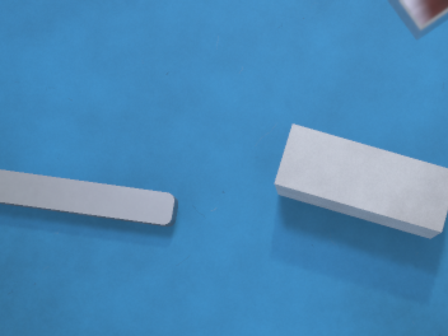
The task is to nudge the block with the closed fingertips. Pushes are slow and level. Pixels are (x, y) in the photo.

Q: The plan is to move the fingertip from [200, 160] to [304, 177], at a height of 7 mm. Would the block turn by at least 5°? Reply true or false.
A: false
